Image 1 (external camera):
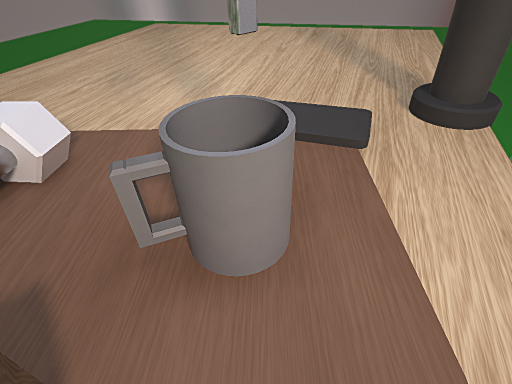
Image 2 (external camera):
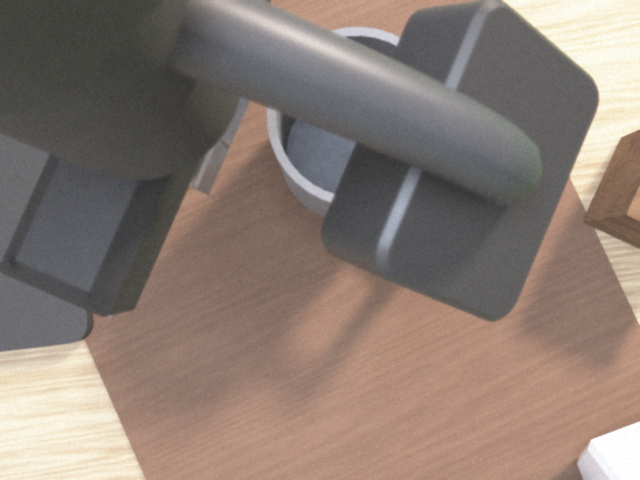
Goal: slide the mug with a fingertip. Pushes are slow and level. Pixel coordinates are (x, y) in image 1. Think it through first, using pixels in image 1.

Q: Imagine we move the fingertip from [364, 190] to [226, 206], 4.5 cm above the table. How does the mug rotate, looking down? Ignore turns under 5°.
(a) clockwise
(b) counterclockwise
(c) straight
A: Center of mass: [225, 195]
Looking along the push, its line passes 1.9 cm left of the center of mass.
Pushing on the left turns it clockwise.
Answer: a
